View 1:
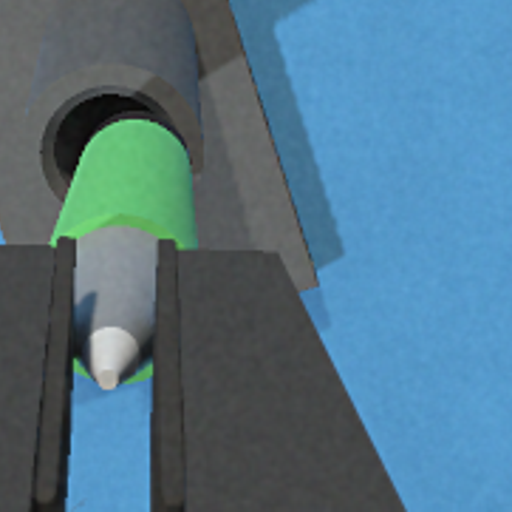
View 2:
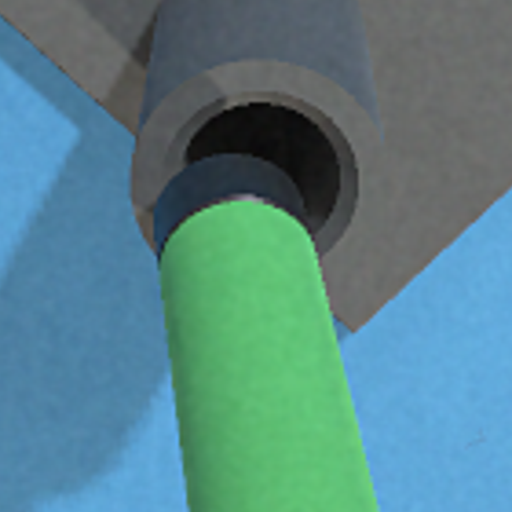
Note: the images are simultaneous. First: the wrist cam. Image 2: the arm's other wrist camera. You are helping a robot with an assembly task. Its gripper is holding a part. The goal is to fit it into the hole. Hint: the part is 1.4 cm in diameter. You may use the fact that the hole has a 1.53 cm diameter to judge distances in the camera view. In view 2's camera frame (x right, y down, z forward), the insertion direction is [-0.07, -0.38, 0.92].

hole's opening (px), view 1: (111, 154)
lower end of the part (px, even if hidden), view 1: (136, 165)
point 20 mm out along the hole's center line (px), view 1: (106, 214)
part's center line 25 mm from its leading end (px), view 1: (131, 199)
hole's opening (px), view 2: (260, 185)
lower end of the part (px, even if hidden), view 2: (228, 215)
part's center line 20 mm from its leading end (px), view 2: (250, 335)
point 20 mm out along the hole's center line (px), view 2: (260, 263)
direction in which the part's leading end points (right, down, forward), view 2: [-0.17, -0.54, 0.83]
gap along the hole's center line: 4 mm
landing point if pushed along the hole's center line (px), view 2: (228, 200)
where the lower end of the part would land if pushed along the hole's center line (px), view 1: (136, 154)

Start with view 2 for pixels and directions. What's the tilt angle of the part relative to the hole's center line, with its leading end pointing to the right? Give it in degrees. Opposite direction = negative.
-6.4

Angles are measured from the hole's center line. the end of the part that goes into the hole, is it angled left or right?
left

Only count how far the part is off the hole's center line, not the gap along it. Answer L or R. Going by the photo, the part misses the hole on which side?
L

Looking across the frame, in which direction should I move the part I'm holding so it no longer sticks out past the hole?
To the right.

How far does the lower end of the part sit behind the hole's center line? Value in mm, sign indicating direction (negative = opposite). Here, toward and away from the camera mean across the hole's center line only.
2

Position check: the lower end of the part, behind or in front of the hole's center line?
behind

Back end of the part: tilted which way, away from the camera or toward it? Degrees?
Away from the camera, 10.2°

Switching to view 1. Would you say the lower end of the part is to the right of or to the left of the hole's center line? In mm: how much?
3 mm right

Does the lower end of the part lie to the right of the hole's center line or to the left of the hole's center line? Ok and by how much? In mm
3 mm right
